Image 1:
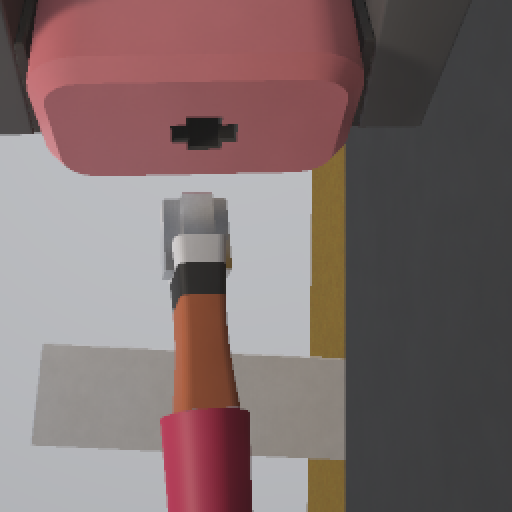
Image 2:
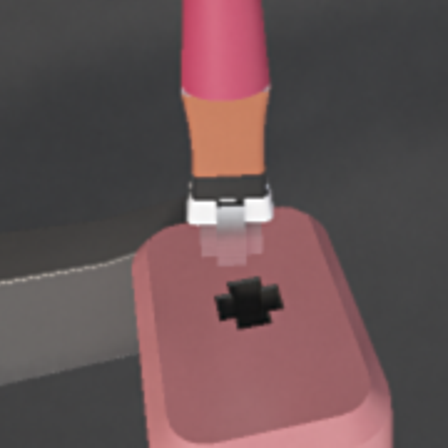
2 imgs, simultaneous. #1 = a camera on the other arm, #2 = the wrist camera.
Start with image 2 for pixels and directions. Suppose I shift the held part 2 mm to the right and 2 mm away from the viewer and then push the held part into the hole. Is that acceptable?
Not yet. Tilt the held part's tail end 2° to the left and 3° toward the viewer, pivoting on its tip. Roll it 8° anticlockwise, as seen from its tail end. Then make that move, and push it straight in.

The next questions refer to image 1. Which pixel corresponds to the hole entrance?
(204, 133)

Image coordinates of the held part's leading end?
(192, 203)

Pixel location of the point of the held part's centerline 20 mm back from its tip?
(202, 373)

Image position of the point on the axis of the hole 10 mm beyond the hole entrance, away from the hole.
(205, 201)

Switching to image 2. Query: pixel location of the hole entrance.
(248, 302)

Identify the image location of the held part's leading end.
(231, 246)

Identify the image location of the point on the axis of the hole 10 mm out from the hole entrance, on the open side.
(244, 242)

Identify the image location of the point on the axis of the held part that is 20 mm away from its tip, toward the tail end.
(226, 112)

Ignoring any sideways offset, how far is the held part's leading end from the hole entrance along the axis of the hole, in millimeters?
11 mm

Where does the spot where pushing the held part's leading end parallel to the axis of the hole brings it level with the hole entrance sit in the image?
(237, 313)

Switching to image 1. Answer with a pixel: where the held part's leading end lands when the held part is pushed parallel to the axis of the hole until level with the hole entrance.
(191, 127)

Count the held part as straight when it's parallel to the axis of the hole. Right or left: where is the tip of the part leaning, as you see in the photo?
left

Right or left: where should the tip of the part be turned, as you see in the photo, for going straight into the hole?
right
